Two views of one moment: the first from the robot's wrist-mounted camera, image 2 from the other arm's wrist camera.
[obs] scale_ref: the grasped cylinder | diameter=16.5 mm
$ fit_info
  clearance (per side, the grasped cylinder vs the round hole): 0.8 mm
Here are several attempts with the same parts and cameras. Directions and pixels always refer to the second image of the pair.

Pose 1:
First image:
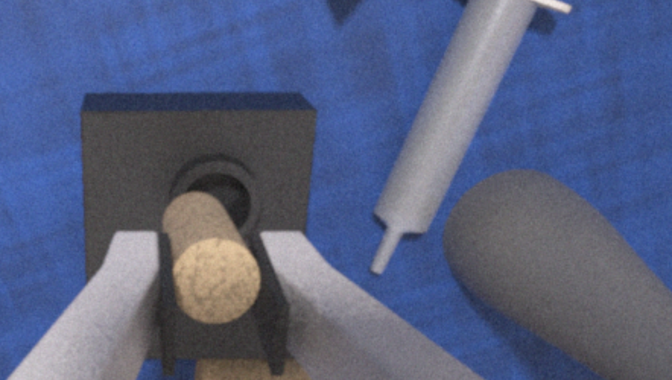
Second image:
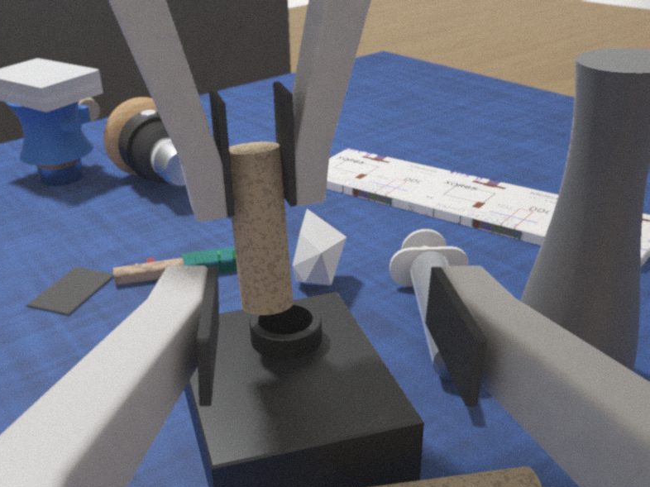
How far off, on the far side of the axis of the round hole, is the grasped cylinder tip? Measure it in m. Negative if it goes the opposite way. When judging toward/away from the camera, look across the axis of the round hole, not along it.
-0.0033
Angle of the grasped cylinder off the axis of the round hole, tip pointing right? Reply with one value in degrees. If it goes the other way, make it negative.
2
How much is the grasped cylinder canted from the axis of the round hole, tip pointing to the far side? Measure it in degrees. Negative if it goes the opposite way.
-9
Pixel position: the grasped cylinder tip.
[267, 304]
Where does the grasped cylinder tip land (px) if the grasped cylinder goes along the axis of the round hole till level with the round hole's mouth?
[268, 325]

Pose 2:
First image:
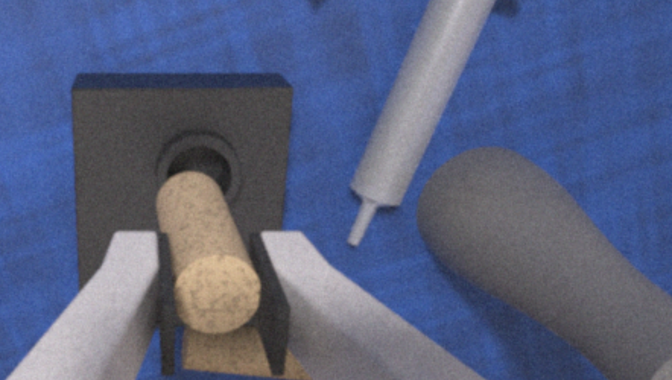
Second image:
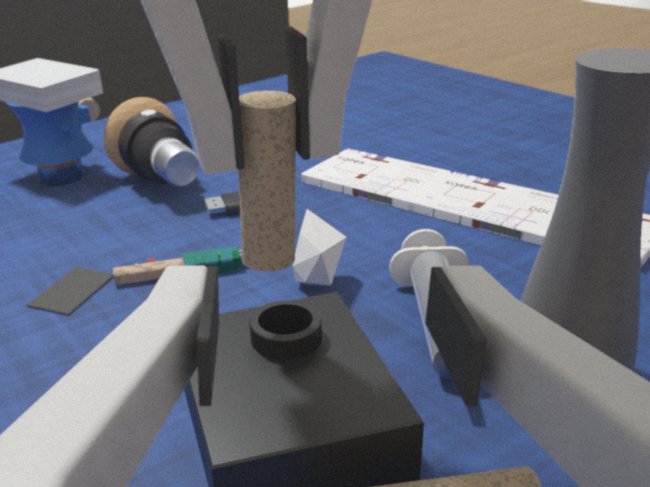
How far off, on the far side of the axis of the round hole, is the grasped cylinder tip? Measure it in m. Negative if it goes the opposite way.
-0.0003
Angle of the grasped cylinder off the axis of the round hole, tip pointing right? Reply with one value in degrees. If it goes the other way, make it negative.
-2
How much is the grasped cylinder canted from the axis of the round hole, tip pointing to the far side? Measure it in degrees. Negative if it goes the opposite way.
0
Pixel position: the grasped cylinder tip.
[268, 258]
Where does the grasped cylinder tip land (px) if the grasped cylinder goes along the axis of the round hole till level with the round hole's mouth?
[272, 320]

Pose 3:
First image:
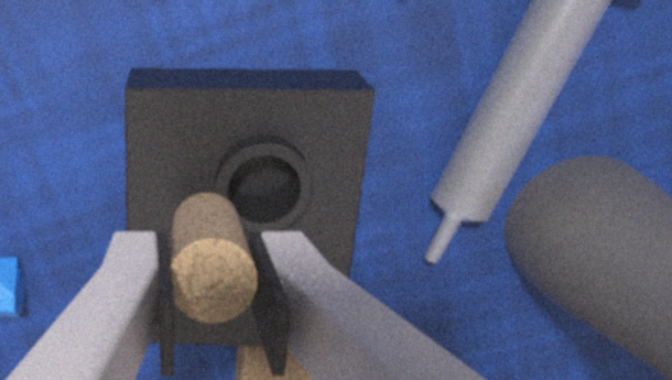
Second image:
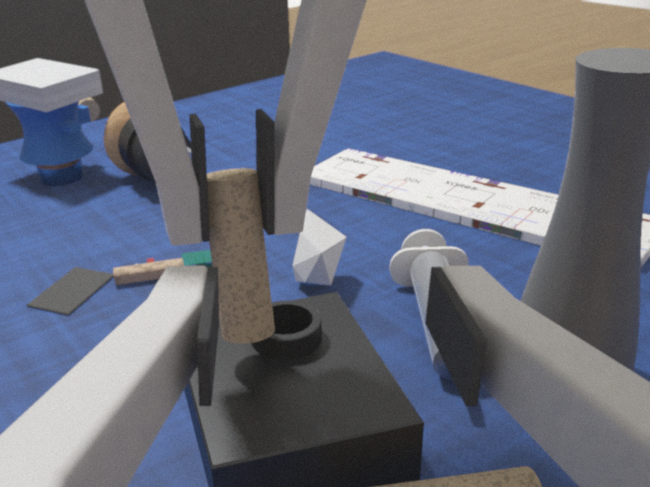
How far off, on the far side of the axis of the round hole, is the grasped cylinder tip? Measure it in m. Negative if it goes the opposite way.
-0.0112
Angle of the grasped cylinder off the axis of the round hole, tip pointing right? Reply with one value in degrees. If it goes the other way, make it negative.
3
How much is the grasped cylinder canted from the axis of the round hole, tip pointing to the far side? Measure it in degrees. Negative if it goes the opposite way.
-11
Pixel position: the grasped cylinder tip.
[248, 332]
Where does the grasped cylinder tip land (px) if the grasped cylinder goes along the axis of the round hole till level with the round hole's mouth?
[249, 341]

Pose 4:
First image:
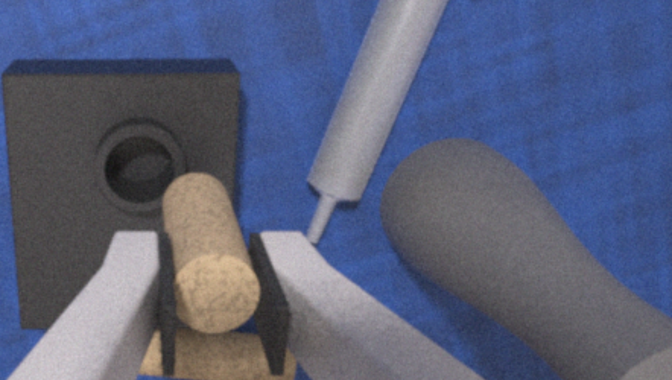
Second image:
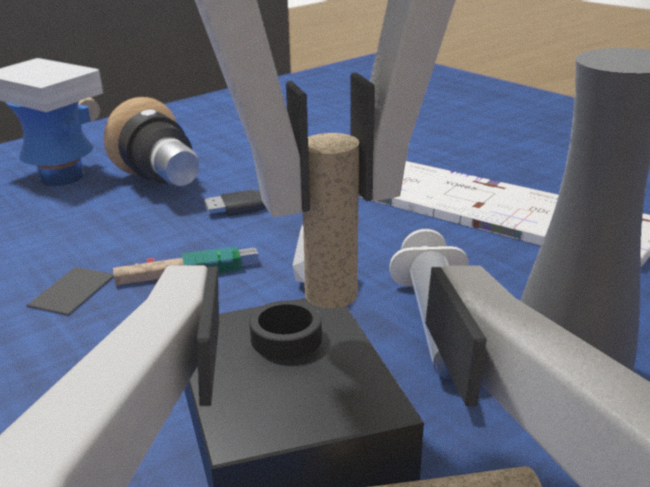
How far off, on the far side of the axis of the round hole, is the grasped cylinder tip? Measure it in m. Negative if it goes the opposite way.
-0.0018
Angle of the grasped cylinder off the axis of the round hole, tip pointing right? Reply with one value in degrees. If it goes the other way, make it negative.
0
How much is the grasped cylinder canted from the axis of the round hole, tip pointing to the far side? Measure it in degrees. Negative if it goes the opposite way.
0
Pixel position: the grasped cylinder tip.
[331, 294]
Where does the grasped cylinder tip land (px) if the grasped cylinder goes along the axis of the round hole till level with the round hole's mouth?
[331, 320]
